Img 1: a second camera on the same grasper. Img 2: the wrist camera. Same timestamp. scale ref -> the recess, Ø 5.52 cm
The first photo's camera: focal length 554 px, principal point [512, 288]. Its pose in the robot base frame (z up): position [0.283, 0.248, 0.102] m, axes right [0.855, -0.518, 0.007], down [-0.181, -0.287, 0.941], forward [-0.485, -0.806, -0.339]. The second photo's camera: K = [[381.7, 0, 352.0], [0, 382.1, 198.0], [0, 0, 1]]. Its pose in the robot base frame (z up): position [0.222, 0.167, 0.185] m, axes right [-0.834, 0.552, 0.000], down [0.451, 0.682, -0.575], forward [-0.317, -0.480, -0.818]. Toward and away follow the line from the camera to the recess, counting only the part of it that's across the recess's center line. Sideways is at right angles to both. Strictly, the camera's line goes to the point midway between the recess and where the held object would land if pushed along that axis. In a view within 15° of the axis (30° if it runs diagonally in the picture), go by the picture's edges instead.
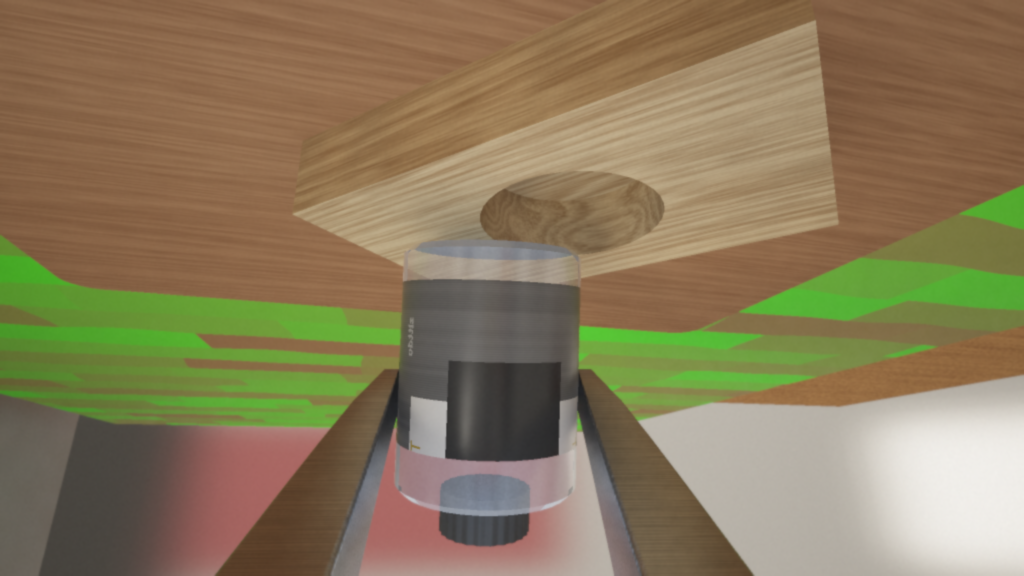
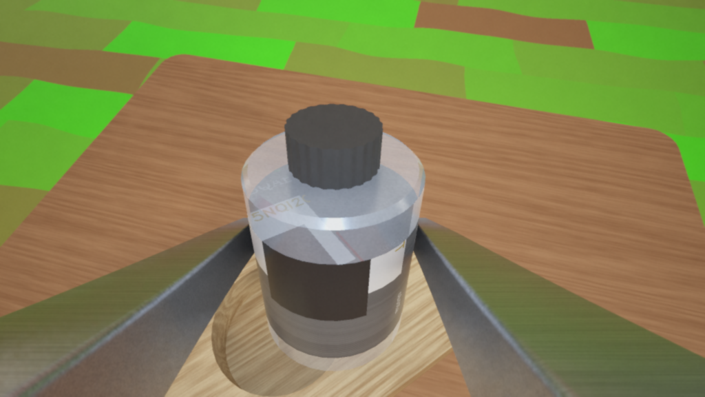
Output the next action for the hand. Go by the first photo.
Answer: Tilt the held bottle's rear end 3 degrees right and 17 degrees to the near side, pivoting on its leading end. Shift the held bottle 23 mm right. Then push it straight in.
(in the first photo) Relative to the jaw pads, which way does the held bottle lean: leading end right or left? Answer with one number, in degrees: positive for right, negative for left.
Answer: 2
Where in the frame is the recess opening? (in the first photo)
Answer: [570, 219]
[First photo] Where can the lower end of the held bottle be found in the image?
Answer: [493, 251]
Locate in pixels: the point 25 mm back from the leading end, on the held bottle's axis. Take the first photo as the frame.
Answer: [490, 335]
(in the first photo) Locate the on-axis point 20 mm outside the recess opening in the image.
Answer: [573, 281]
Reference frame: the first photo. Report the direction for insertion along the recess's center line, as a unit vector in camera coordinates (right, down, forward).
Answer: [-0.01, -0.94, 0.34]
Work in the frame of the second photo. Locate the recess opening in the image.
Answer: [279, 322]
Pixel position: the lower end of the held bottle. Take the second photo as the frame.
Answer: [334, 309]
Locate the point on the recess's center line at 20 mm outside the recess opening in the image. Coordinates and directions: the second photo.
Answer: [270, 305]
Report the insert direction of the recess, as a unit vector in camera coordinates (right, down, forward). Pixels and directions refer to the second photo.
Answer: [0.00, 0.57, 0.82]
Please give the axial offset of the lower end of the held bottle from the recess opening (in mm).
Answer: 10
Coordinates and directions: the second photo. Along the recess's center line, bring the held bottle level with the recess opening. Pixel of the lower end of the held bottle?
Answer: [335, 317]
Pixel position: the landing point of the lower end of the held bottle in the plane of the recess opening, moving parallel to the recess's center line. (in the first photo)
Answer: [493, 222]
